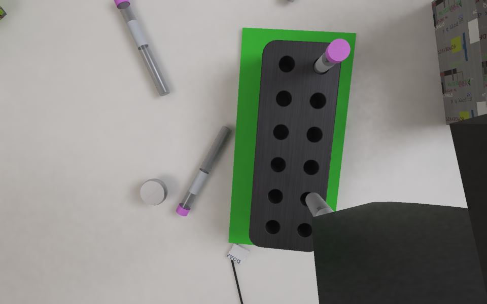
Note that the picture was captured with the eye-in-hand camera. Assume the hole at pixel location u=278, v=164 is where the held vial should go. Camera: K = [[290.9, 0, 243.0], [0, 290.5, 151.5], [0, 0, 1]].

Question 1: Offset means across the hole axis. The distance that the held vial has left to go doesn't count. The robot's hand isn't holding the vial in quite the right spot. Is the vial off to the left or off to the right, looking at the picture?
It's off to the right.

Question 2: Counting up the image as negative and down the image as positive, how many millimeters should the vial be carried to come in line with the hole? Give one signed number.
-18.1 mm

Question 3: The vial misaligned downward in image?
Yes

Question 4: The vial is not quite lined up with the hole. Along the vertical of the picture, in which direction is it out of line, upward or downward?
Downward

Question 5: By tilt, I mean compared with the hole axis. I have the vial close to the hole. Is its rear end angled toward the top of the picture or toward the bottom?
Top

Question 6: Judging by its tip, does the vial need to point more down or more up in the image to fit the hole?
up
